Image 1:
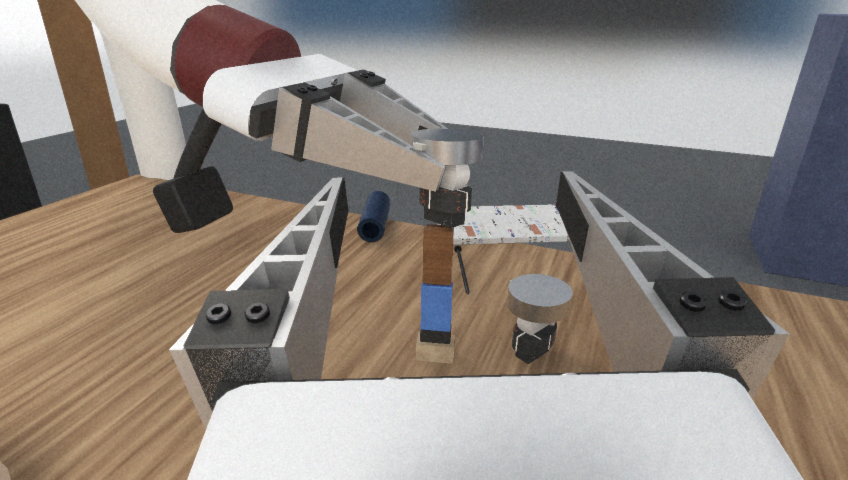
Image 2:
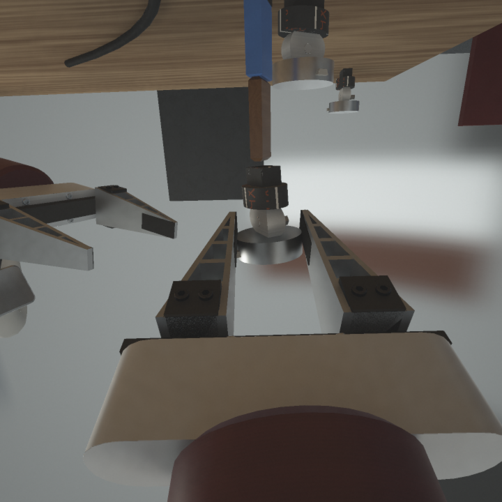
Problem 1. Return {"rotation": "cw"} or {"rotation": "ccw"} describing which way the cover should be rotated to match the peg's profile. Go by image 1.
{"rotation": "ccw"}
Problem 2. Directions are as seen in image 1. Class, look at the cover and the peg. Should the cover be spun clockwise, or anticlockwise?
anticlockwise
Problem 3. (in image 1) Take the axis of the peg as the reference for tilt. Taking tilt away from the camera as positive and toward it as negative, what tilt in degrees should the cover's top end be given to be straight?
-4°
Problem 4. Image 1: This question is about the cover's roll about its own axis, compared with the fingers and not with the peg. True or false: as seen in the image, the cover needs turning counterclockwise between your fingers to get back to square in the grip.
True
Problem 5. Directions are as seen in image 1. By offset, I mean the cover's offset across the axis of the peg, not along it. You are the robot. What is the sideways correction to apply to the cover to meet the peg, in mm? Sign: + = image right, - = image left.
-3 mm
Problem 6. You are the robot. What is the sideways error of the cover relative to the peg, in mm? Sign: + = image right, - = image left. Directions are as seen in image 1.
+3 mm
